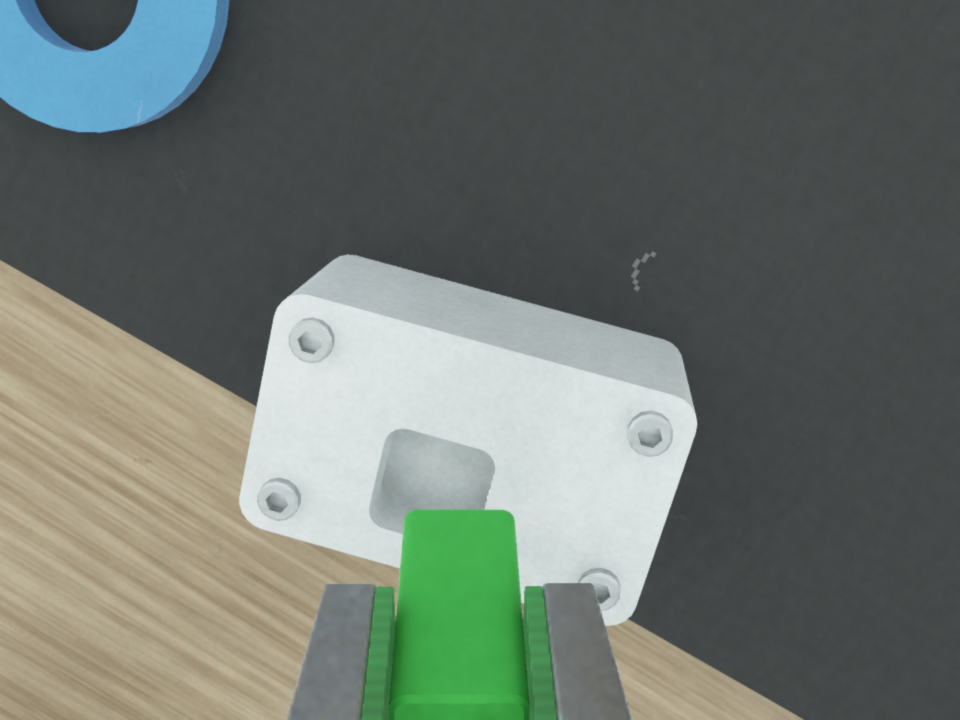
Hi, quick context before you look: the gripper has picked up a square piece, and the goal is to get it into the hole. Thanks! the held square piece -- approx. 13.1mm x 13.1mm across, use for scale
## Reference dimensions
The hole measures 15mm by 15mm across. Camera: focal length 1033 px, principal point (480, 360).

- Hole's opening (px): (431, 489)
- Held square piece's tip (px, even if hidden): (459, 551)
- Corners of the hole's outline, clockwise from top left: (388, 423), (499, 454), (472, 553), (365, 523)
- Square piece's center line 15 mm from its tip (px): (459, 638)
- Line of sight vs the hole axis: 26°
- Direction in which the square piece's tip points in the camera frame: [-0.02, -0.46, 0.89]
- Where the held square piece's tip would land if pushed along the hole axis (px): (472, 506)
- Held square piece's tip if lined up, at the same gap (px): (414, 533)
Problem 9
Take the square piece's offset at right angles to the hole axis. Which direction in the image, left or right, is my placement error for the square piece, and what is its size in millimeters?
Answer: Right, 6 mm
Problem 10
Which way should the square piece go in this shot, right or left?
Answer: It should go left.
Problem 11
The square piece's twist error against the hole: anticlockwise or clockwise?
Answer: The twist error is anticlockwise.
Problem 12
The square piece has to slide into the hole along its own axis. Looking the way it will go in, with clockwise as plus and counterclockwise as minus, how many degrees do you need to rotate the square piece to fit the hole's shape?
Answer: +13°
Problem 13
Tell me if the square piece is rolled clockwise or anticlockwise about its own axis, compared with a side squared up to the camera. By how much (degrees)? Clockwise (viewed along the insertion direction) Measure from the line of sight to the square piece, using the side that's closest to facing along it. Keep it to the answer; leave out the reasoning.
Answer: 0°
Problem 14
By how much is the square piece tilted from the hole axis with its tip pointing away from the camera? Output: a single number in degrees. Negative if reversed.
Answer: -8
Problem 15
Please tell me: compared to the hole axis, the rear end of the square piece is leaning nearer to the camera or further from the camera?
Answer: Further
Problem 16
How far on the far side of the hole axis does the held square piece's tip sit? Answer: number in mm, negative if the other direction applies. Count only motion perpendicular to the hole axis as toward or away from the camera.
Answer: 0
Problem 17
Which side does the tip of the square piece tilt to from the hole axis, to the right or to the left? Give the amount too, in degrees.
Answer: 10° left
